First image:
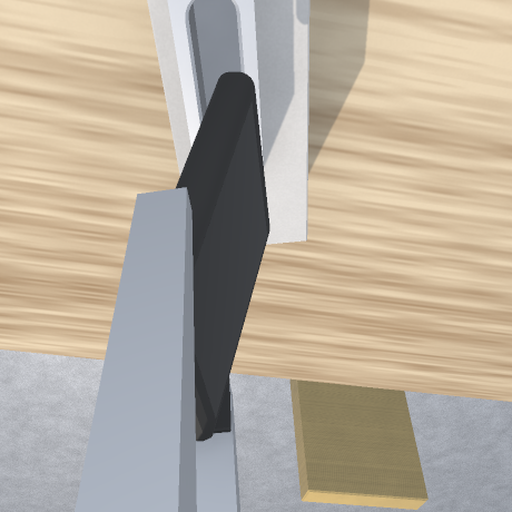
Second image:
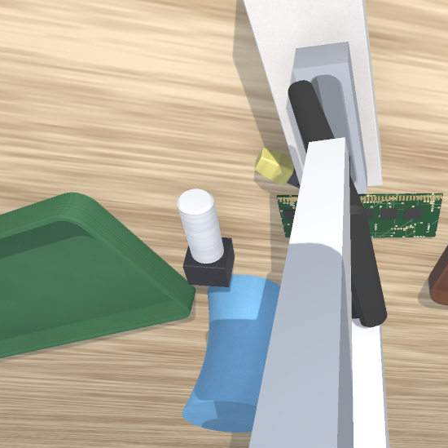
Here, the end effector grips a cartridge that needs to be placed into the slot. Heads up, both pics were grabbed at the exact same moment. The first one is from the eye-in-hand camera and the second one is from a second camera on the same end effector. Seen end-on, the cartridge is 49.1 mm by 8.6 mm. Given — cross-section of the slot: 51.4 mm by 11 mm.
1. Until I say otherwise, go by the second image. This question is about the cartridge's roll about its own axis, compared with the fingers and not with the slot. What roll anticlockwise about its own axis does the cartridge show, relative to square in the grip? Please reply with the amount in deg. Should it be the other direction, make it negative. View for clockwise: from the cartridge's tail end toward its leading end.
0
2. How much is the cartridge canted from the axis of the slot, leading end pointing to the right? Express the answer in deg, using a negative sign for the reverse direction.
-14
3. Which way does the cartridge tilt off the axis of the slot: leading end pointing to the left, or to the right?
Left
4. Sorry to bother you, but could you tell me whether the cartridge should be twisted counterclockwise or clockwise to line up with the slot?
Clockwise
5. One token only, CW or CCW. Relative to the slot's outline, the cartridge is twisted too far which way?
CCW
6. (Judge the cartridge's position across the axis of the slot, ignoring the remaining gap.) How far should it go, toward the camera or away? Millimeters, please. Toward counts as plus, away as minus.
-6.4 mm
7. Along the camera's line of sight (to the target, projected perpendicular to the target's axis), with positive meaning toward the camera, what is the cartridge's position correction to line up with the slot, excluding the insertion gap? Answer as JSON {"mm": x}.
{"mm": -6.4}
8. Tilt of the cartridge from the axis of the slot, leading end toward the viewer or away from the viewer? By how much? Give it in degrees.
Away, 8 deg
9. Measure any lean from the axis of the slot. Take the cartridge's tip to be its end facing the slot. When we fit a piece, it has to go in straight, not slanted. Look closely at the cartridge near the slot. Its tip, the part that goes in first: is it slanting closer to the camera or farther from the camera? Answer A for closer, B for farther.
B
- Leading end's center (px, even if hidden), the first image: (247, 161)
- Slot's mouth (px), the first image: (222, 106)
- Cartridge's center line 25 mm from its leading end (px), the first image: (224, 233)
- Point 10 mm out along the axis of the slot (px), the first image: (222, 128)
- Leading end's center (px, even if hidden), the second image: (315, 144)
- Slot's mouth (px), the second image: (335, 139)
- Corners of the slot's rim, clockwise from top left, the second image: (307, 79), (338, 75), (357, 186), (332, 189)
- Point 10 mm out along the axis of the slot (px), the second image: (334, 155)
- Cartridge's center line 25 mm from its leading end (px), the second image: (330, 185)
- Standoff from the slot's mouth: 12.7 mm
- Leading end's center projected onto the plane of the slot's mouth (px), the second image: (317, 123)
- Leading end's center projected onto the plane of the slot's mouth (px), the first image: (246, 131)
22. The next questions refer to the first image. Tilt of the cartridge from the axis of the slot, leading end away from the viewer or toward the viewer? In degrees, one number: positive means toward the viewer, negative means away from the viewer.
5
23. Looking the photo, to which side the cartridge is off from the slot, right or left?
Right
